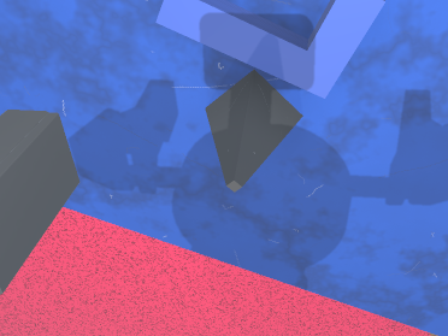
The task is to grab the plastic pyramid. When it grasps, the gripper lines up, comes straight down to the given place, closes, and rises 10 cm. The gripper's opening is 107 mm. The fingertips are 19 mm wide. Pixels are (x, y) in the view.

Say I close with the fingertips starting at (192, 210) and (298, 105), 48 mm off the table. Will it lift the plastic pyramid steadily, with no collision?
Yes.
